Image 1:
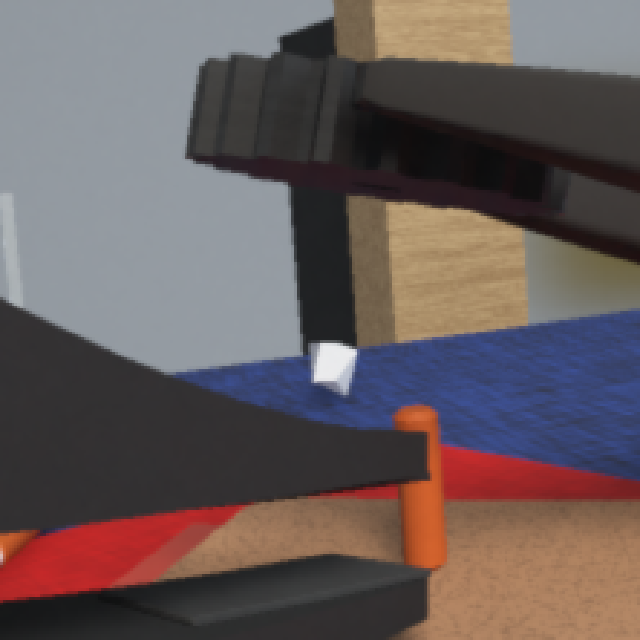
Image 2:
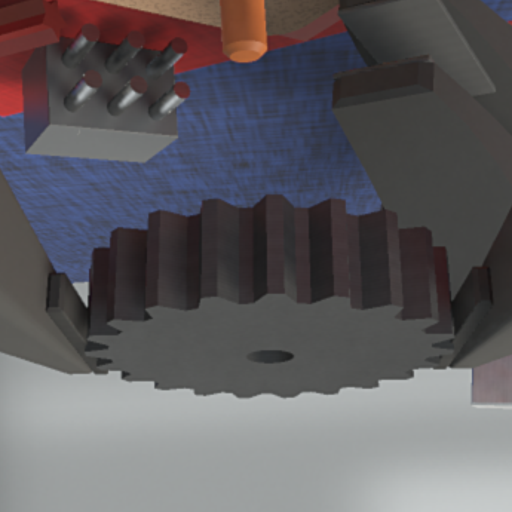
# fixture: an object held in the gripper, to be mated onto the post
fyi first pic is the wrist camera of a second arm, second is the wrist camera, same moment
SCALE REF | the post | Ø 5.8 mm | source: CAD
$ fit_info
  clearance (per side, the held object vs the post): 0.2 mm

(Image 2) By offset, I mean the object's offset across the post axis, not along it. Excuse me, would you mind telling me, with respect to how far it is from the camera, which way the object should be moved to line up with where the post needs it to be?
Nearer the camera

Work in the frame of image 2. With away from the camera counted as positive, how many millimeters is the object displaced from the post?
4 mm

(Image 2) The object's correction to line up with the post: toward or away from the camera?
Toward

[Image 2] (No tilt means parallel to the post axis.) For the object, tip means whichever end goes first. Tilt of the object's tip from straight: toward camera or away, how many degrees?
Away, 14.0°

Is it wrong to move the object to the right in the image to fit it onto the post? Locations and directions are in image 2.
Yes

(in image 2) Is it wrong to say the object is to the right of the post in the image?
No

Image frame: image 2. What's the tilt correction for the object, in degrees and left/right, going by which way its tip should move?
2.7° left

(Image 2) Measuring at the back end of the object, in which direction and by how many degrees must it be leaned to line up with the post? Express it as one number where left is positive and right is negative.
-2.7°
